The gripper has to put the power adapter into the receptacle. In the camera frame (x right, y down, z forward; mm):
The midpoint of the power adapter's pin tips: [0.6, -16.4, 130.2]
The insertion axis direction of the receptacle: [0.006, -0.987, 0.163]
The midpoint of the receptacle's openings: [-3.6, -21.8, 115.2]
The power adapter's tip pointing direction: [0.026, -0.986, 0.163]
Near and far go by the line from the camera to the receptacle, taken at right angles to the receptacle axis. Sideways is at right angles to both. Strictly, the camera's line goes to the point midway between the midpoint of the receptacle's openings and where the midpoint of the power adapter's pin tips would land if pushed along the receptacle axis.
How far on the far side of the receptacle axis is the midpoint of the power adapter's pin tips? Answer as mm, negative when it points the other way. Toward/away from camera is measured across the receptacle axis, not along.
15.7
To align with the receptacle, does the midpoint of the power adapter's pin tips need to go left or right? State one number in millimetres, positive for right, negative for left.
-4.5
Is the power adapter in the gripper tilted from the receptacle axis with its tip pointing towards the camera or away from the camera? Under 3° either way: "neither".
neither
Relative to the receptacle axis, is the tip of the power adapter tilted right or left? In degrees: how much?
right, 1°
